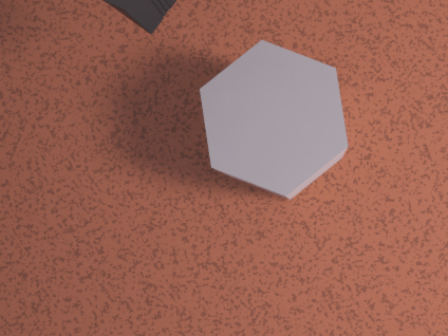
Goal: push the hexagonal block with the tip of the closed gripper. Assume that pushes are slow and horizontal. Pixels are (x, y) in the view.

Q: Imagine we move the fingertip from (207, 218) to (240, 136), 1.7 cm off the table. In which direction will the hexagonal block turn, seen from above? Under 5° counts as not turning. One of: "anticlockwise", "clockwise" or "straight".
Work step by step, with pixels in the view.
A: In the view, it goes mostly up.
The center of mass is at (277, 126).
The push's line passes left of the center of mass.
Pushing up, left of the center of mass, turns it clockwise.
Answer: clockwise
